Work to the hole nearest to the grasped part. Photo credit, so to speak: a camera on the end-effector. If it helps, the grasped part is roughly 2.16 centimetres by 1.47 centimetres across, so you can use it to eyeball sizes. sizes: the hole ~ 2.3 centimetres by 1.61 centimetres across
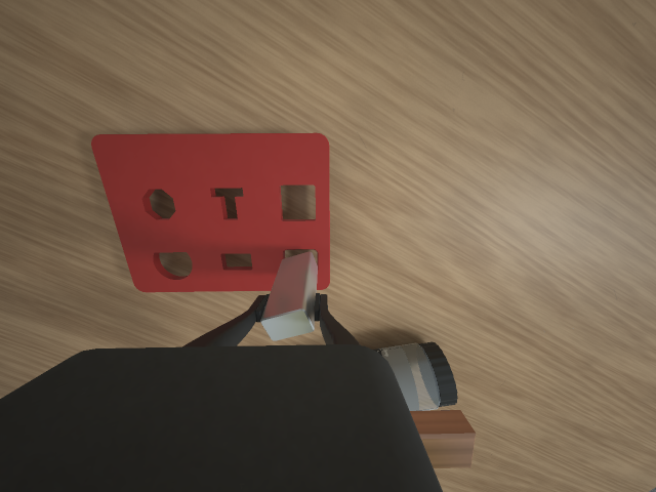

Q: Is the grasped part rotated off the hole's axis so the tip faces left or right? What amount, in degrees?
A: Left, 2°
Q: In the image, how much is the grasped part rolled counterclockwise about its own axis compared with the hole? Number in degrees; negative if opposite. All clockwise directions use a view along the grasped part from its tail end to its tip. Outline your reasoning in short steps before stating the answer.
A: Across its tip, its midline runs from [285, 268] to [314, 260]
Matched to the hole, that would run from [284, 264] to [315, 263]
So it's rolled about 17° counterclockwise
So: 17
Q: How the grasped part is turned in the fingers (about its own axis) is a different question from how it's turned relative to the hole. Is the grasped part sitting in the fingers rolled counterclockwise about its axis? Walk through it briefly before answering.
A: Across its tip, its midline runs from [285, 268] to [314, 260]
Square in the fingers, that would run from [284, 264] to [315, 263]
So it's rolled about 17° counterclockwise
So: Yes
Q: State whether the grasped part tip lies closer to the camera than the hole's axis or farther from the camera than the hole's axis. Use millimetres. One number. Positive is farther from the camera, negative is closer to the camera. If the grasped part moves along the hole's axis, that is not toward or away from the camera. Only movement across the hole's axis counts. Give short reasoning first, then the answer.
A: Tip at [299, 264], hole at [300, 261]
Gap along the axis ≈ 4.3 mm
Pushed straight in, it lands at [300, 261]
Its miss has a component of 0.5 px farther from the camera
Scale that way ≈ 1.35 px/mm
Offset = 0.5 / 1.35 = 0.4 mm
So: 0.4
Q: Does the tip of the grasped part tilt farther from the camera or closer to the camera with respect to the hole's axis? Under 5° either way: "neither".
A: Closer
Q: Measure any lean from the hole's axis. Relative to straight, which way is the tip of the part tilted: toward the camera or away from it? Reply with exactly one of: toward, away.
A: toward
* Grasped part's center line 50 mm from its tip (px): [288, 319]
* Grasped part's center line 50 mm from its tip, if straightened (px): [287, 306]
